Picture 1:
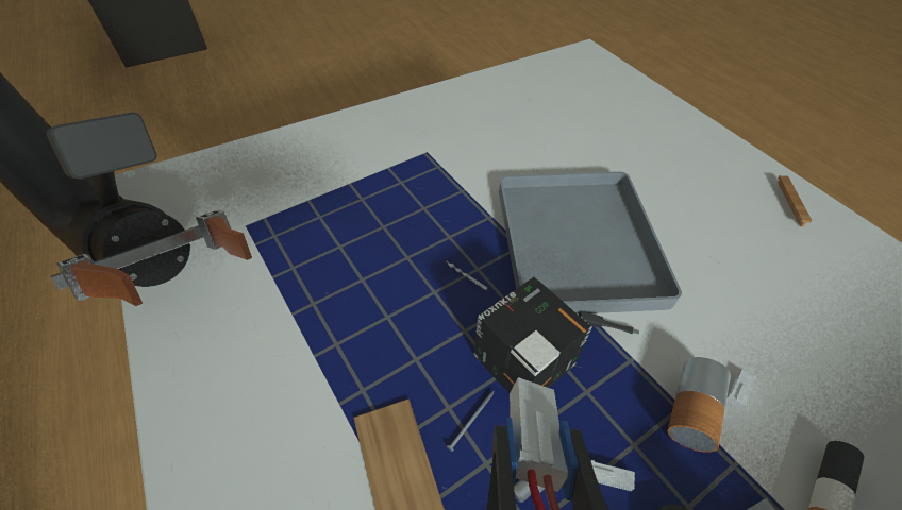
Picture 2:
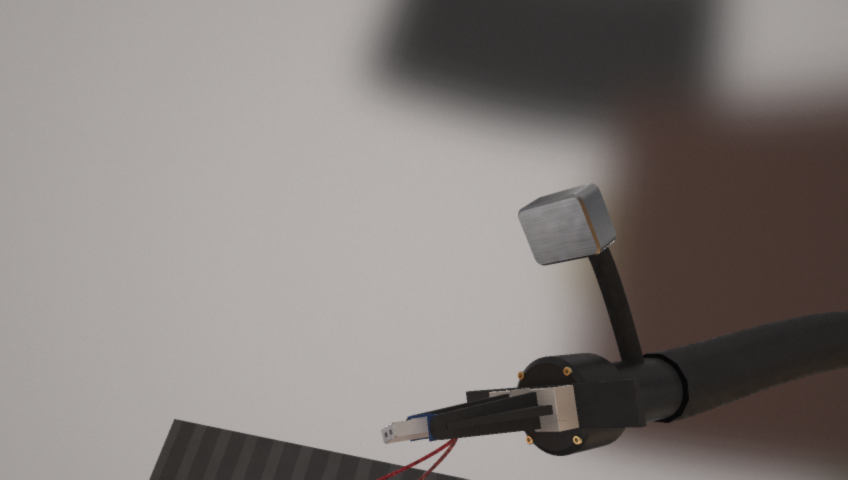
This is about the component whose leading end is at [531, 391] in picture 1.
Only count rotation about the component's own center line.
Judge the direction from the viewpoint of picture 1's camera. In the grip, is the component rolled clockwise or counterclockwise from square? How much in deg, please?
17° clockwise
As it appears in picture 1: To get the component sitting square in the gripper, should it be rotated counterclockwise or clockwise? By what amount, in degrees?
17° counterclockwise
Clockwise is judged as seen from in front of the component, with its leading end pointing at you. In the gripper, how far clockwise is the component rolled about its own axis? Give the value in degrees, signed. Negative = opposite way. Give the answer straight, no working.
-17
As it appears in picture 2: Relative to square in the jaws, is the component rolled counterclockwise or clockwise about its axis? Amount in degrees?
17° counterclockwise
